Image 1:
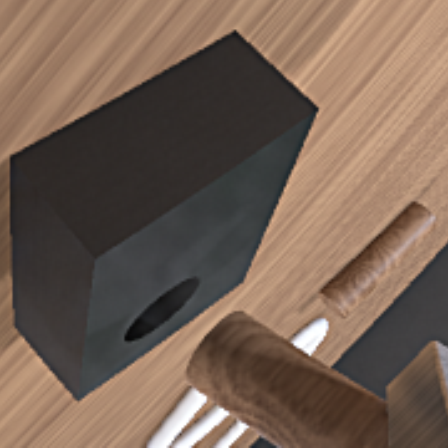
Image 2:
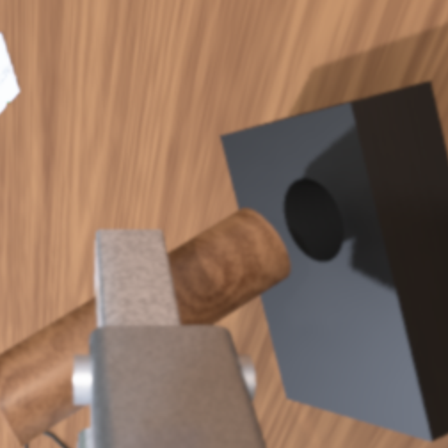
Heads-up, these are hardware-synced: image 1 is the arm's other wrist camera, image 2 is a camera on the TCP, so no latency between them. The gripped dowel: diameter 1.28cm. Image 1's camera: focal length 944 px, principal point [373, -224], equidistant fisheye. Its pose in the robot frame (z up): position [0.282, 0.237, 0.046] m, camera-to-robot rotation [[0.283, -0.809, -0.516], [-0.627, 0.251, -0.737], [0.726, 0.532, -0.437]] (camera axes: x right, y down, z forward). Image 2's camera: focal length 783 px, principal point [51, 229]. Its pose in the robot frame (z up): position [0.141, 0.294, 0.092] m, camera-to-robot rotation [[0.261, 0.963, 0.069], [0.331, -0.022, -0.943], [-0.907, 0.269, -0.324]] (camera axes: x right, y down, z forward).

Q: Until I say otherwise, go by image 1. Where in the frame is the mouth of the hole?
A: [162, 309]
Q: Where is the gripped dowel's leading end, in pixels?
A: [216, 348]
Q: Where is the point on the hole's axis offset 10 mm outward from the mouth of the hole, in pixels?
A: [213, 362]
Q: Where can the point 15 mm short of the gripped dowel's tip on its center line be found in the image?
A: [308, 410]
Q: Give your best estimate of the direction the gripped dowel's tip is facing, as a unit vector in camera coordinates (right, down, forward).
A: [-0.83, -0.30, 0.47]
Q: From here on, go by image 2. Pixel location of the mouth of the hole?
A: [312, 220]
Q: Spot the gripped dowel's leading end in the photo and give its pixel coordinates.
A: [262, 243]
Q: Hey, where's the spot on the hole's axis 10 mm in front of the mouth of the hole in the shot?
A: [260, 237]
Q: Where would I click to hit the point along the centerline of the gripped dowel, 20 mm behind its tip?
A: [156, 309]
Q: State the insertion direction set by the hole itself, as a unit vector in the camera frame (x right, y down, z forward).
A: [0.91, -0.27, 0.32]
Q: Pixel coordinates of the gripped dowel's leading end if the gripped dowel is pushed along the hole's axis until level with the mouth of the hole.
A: [308, 228]
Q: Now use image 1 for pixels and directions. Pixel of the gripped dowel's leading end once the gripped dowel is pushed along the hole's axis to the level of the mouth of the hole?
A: [171, 301]
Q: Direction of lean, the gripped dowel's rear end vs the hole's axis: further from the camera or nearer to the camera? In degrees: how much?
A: 11 deg nearer
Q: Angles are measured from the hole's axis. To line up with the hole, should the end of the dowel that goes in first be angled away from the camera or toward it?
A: toward
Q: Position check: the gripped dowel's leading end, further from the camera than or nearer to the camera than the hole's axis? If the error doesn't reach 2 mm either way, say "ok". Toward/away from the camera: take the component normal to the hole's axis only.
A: ok
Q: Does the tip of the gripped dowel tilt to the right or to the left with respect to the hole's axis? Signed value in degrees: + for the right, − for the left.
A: -10
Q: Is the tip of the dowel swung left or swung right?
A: It's swung left.
